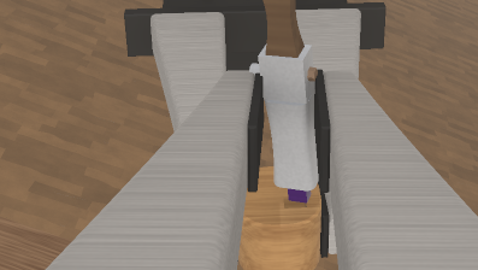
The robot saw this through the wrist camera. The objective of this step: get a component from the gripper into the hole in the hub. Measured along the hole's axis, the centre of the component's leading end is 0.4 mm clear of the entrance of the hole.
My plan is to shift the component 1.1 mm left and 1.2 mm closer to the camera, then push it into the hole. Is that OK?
Not yet. Tilt the component's tail end 5° right, pivoting on its tip. Twist it 23° counterclockwise, as seen from its tail end. Then make that move, and slide it straight in.
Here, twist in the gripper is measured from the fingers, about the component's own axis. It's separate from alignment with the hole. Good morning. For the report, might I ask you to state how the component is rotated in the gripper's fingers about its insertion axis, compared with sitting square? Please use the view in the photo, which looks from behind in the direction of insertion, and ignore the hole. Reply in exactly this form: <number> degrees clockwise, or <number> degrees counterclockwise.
18 degrees clockwise
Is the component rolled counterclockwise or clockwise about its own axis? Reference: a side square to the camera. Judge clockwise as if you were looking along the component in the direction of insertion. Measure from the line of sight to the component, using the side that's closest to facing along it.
Clockwise
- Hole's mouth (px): (295, 202)
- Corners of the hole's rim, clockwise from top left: (283, 198), (305, 197), (306, 207), (284, 208)
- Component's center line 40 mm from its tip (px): (284, 42)
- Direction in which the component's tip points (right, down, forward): [0.08, 0.84, 0.53]
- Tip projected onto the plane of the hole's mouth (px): (300, 199)
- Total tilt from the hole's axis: 5°
